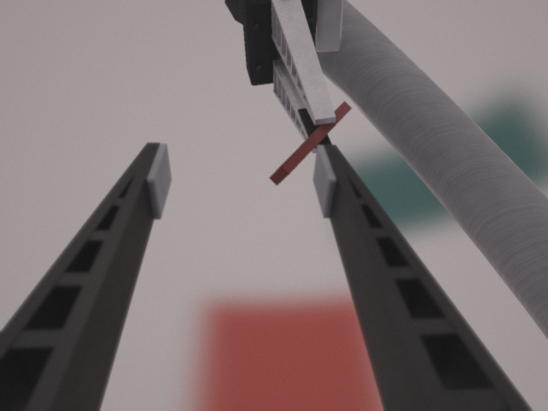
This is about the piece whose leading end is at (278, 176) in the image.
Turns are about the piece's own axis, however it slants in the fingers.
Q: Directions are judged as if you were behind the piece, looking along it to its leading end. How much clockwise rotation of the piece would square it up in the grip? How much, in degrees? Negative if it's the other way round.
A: +31

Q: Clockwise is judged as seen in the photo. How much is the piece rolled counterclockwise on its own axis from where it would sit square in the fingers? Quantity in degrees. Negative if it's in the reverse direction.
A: -31
